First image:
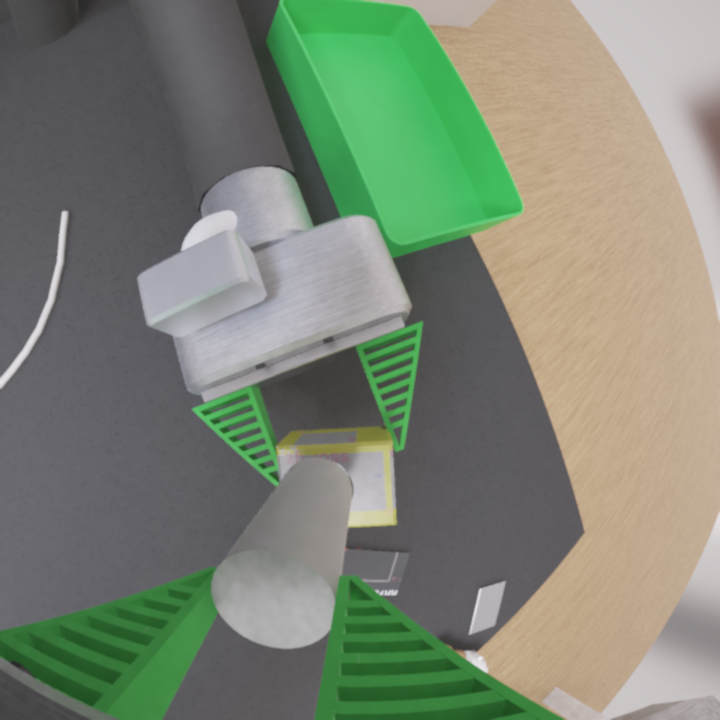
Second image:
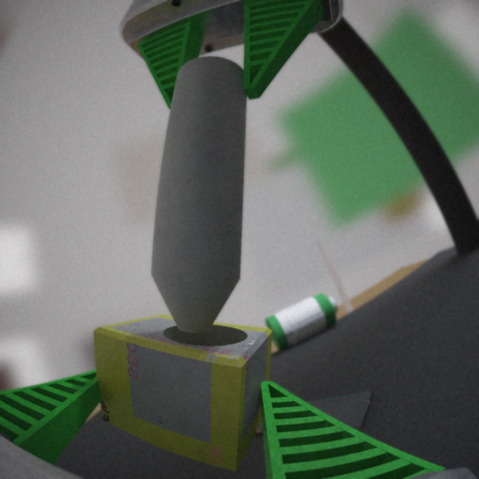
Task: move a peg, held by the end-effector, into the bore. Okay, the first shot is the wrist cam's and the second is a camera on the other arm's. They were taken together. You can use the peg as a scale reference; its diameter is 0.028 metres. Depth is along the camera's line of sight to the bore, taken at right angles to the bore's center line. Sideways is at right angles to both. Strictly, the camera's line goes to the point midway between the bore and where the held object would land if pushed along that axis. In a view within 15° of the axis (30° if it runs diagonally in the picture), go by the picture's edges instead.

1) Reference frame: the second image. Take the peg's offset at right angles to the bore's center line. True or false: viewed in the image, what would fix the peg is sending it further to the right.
True

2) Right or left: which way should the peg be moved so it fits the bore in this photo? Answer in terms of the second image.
right

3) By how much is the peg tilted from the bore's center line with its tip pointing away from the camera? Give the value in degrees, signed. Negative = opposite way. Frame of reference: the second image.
0

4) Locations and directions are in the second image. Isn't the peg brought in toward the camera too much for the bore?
Yes
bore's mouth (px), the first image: [321, 489]
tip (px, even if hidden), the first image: [322, 478]
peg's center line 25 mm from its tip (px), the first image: [314, 498]
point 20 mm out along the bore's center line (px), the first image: [315, 505]
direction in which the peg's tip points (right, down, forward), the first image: [0.03, -0.01, 1.00]
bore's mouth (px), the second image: [205, 333]
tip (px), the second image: [194, 329]
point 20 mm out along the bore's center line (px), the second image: [207, 275]
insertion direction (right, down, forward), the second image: [-0.04, 0.99, -0.12]
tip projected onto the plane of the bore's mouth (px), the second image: [193, 337]
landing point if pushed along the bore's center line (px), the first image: [322, 476]
